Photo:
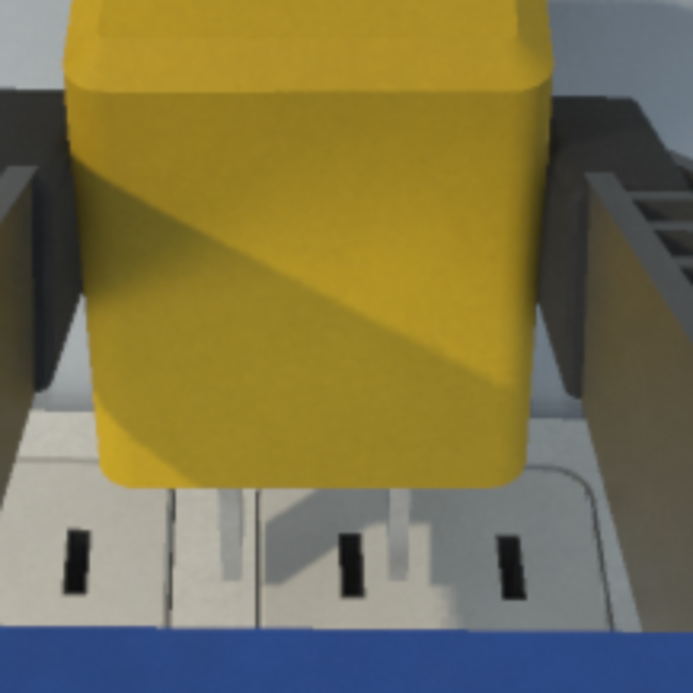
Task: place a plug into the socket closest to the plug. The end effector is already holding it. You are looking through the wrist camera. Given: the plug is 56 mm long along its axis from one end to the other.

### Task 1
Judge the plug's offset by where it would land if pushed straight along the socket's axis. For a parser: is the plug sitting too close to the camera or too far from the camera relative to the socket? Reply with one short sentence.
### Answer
It is too close to the camera.
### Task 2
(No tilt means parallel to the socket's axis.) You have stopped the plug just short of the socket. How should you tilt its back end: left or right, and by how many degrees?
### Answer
Right, 2.8°
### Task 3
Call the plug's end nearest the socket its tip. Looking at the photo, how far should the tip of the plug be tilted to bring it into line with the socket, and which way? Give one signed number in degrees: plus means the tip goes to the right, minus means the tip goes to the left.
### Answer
-2.8°
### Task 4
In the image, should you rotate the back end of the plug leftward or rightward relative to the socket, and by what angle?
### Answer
Rightward, 2.8°
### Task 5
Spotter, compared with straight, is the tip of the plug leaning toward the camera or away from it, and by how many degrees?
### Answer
Away from the camera, 2.0°
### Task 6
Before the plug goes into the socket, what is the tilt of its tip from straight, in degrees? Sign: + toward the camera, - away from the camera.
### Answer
-2.0°
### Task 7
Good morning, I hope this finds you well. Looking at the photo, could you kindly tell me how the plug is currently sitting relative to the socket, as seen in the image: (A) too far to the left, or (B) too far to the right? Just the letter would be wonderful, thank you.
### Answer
A
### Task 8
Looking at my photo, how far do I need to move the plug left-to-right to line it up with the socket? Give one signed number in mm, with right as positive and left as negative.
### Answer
+9 mm
